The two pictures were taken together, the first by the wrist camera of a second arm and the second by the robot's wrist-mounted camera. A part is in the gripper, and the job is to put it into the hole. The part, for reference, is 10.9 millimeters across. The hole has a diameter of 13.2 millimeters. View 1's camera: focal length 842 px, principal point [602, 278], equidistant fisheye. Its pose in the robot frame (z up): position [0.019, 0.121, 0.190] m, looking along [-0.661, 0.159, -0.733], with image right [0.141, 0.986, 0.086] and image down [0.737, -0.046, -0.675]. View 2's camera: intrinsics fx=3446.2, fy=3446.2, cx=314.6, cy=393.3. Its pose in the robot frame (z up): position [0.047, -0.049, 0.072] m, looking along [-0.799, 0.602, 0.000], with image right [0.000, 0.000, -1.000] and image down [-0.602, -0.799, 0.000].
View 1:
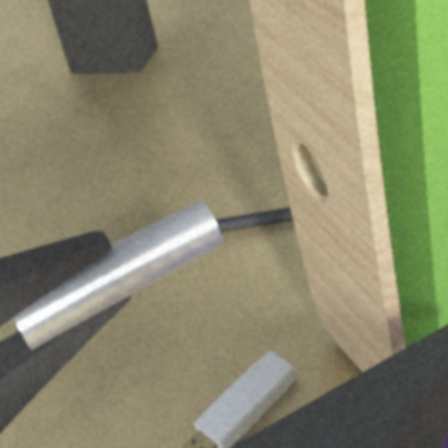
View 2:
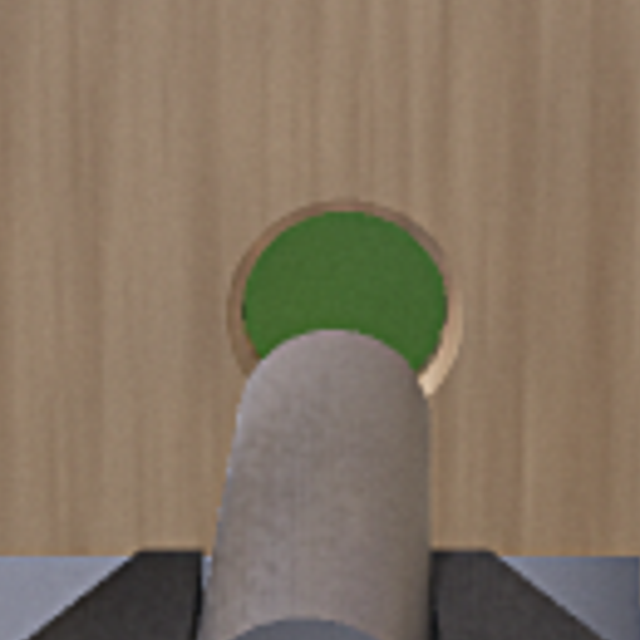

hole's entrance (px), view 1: [309, 172]
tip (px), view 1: [210, 223]
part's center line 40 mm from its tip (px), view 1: [44, 311]
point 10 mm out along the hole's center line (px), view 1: [271, 192]
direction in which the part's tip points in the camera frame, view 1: [0.71, -0.45, 0.54]
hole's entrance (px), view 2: [345, 315]
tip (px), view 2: [334, 422]
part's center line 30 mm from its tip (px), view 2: [317, 607]
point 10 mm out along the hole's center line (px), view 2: [346, 356]
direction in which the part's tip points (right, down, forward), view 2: [0.03, -0.29, 0.96]
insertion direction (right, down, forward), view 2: [0.00, -0.27, 0.96]
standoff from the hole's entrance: 25.4 mm
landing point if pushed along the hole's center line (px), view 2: [332, 312]
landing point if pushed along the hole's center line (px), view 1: [309, 169]
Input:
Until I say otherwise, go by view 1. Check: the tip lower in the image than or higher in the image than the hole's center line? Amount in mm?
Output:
higher, 0.5 mm
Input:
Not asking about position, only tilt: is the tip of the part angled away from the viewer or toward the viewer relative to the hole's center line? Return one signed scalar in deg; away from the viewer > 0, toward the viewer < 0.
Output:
0
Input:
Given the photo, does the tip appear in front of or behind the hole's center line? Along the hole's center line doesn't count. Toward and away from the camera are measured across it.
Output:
in front
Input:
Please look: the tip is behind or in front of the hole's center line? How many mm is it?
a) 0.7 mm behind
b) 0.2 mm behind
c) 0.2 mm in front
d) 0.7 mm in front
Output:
d
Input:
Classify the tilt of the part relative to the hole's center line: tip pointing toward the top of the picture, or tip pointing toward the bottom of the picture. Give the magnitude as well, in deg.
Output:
down, 2 deg
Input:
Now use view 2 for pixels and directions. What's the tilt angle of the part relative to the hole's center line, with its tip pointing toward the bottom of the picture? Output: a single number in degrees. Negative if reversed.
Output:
-1
